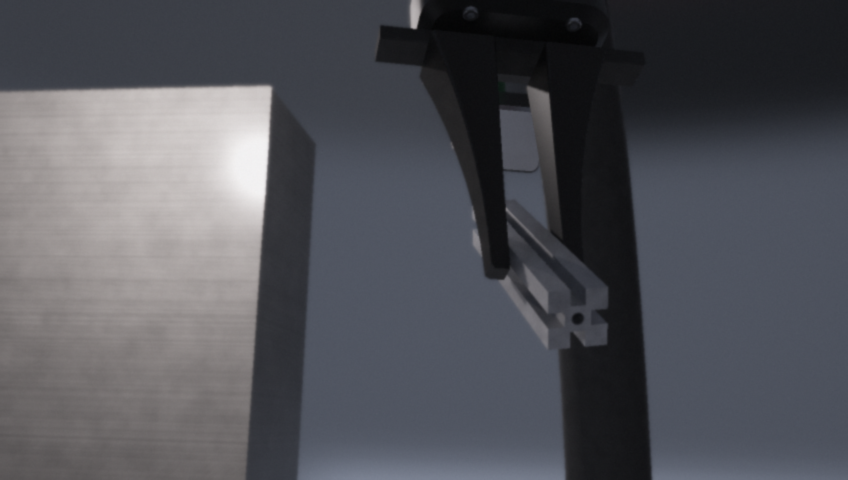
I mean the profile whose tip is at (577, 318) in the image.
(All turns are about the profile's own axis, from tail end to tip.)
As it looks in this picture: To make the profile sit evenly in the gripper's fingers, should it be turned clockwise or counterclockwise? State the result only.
clockwise
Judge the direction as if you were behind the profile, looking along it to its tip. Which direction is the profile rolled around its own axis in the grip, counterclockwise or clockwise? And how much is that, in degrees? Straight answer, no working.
clockwise, 8°
